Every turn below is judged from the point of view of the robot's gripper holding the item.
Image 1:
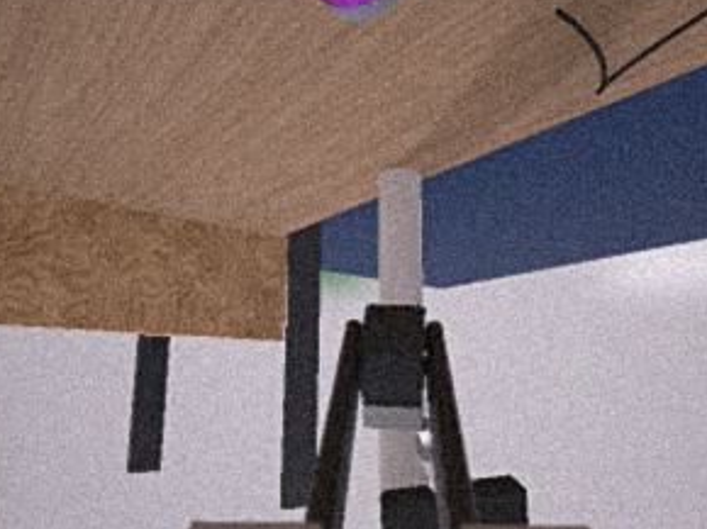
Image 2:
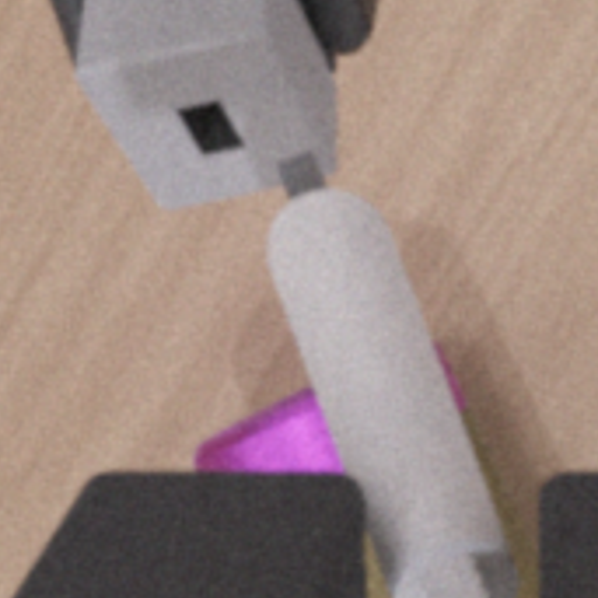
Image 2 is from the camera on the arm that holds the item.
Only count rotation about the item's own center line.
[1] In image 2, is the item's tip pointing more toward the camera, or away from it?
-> away
